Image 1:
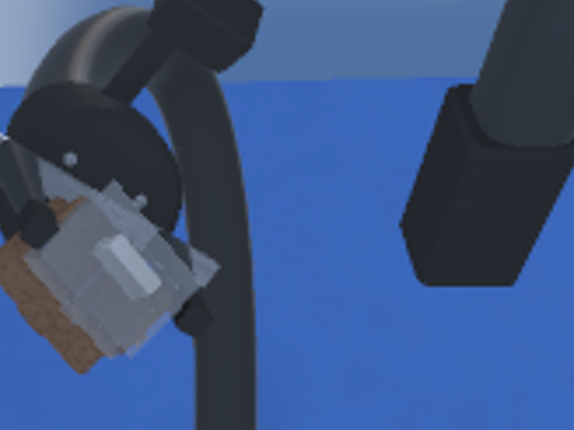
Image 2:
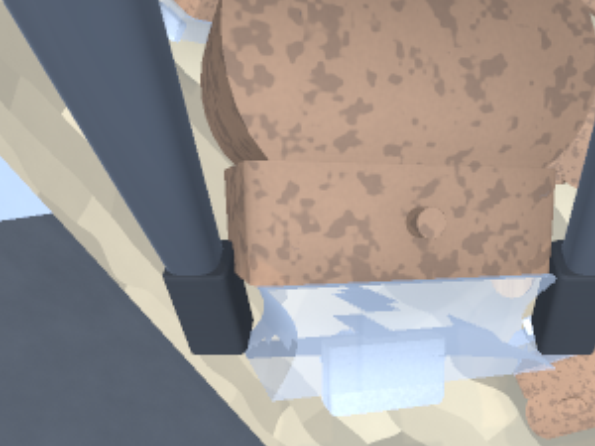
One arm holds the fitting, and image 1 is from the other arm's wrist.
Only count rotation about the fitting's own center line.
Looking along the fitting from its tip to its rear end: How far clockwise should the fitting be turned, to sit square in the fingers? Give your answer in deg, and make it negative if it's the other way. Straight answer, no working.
-21

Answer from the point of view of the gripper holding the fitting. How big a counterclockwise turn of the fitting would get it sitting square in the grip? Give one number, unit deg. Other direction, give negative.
-21

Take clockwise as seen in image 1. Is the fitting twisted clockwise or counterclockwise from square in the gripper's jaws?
clockwise

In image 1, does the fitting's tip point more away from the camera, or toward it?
toward

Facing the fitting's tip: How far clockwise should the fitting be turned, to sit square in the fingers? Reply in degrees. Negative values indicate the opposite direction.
-21
